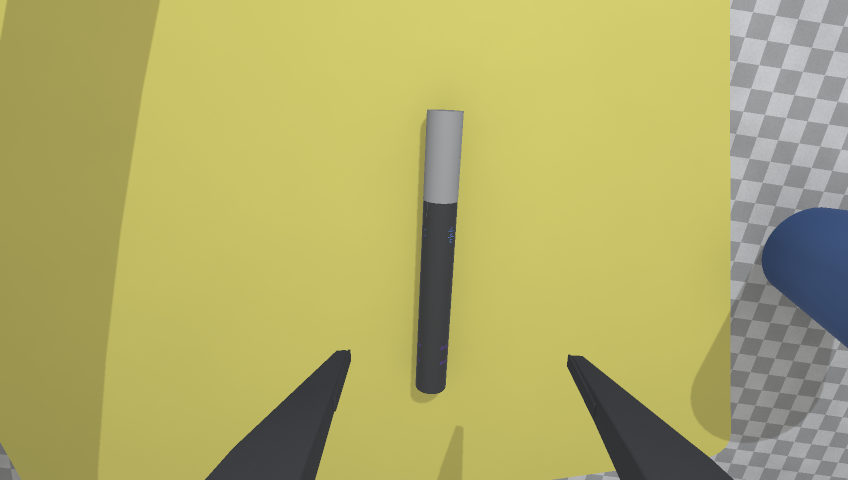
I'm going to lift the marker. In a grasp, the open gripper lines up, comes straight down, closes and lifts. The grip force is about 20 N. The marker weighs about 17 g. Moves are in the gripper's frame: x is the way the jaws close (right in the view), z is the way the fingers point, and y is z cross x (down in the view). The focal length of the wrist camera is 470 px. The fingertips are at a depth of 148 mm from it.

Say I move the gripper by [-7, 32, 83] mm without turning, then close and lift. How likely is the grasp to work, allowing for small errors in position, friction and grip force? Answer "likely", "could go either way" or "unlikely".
likely

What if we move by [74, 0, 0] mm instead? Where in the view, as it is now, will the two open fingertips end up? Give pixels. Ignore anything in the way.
[585, 360] and [804, 365]

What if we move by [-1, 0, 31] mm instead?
[361, 310] and [541, 314]

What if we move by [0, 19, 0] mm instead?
[352, 405] and [561, 410]

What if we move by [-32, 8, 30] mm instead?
[280, 329] and [458, 333]

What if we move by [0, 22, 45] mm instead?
[370, 343] and [532, 347]

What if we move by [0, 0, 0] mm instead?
[350, 355] and [567, 359]

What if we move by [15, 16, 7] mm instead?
[398, 385] and [599, 390]
